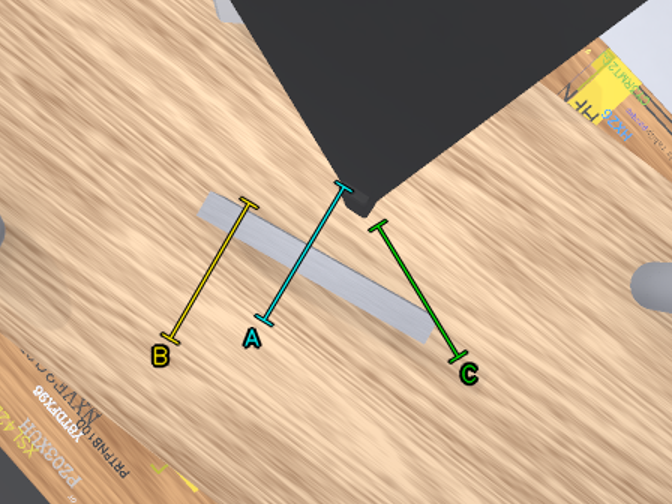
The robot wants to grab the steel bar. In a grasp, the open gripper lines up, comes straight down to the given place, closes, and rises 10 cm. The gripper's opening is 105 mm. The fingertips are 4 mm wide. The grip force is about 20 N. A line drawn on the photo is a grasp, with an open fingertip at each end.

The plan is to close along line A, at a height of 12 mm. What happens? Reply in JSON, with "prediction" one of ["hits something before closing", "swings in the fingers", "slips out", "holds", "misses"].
{"prediction": "holds"}
